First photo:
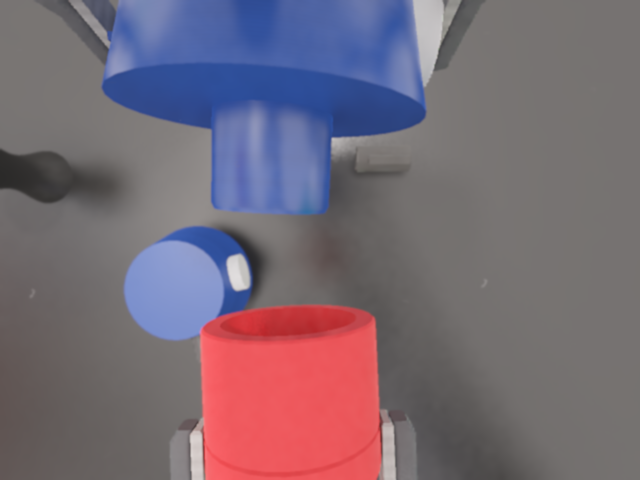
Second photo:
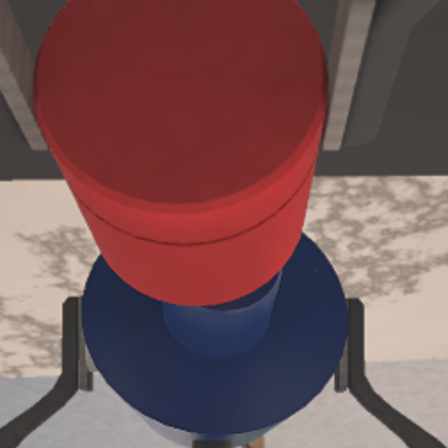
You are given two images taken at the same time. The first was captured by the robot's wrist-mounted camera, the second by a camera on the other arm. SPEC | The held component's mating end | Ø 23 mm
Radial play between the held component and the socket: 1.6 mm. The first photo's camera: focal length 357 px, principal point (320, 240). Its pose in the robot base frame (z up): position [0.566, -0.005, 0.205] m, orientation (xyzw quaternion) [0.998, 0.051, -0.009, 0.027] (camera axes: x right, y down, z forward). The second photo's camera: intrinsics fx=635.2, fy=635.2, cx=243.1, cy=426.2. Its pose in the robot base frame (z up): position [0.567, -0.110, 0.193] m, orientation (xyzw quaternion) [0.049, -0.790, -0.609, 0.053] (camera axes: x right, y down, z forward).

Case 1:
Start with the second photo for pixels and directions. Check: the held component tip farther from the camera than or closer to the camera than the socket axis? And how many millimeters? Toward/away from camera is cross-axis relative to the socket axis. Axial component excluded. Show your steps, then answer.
The second photo: tip at (222, 259), socket at (197, 204)
The first photo: tip at (270, 209), socket at (289, 319)
Let g be the gap along the axis, d the offset away from the second photo's camera, and s the offset to the right in the second photo
s ≈ 3.1 mm
In the second photo it looks 10.0 mm out along the axis: 0.5 g - 0.86 d + 0.03 s = 10.0
In the first photo it looks 21.6 mm out along the axis: 0.98 g + 0.19 d + 0.04 s = 21.6
Solving: g = 21.7 mm, d = 1.1 mm
Final answer: 1.1 mm farther
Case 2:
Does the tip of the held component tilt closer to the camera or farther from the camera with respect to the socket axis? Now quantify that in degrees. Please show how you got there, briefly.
Tip at (222, 259)
30 mm back along its center line: (214, 334)
If it were straight, that would be at (226, 316)
The difference has a component of 17.5 px closer to the camera
At about 4.11 px/mm, that's 17.5 / 4.11 = 4.3 mm
Its rear end leans asin(4.3 / 30) = 8° that way, so its tip points farther from the camera
Final answer: 8° farther
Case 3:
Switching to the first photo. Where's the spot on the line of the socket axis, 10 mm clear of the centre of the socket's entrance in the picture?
(287, 268)
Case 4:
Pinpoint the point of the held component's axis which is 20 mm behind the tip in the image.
(273, 106)
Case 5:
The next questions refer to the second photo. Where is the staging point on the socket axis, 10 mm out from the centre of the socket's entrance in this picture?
(201, 236)
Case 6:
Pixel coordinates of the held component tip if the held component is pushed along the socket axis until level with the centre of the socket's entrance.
(217, 196)
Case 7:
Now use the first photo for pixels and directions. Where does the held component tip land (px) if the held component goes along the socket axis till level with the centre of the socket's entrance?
(275, 318)
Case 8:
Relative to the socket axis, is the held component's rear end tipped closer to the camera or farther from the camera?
closer
